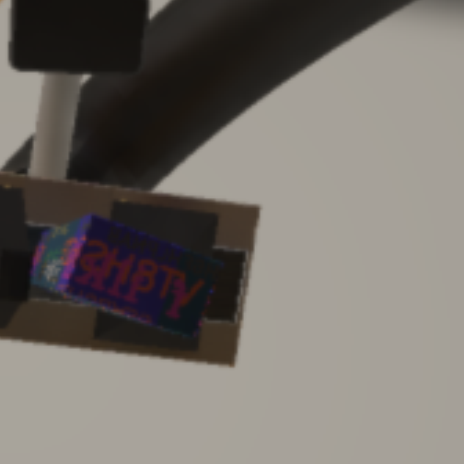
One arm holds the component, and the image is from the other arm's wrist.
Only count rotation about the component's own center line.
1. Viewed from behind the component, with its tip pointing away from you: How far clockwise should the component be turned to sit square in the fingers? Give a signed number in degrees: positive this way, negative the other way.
+13

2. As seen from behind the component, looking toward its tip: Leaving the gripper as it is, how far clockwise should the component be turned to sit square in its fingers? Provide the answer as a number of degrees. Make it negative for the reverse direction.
+13
